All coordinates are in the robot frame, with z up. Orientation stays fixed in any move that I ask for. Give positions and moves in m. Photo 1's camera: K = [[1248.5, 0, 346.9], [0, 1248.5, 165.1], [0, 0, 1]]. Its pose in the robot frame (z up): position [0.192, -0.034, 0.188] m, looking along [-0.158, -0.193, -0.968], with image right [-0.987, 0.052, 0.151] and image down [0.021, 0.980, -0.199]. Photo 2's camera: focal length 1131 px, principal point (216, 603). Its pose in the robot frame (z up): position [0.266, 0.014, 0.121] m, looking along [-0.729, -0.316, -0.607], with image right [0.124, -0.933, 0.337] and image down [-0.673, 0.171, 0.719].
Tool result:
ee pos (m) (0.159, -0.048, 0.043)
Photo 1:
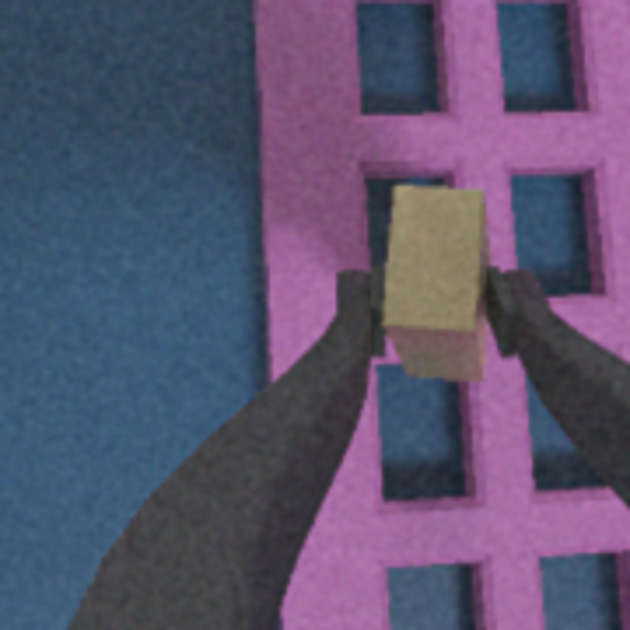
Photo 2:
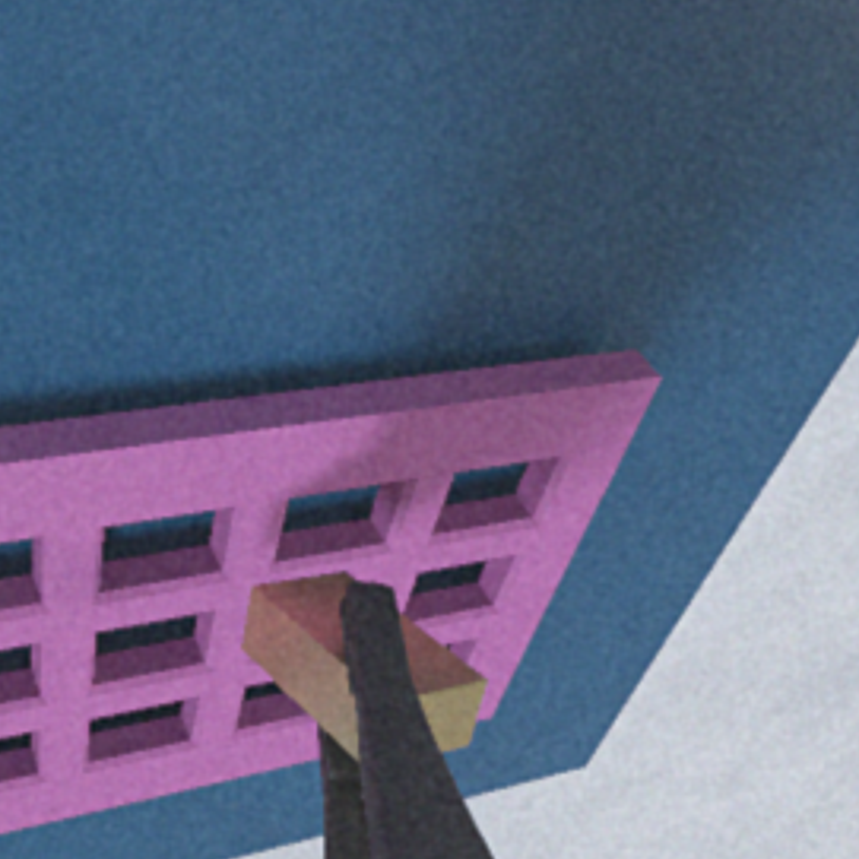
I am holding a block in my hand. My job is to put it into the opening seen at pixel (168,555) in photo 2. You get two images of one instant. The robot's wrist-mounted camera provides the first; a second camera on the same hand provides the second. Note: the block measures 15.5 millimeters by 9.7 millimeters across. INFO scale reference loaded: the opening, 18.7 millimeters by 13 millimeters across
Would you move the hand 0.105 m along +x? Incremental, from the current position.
(0.105, 0.000, 0.000)
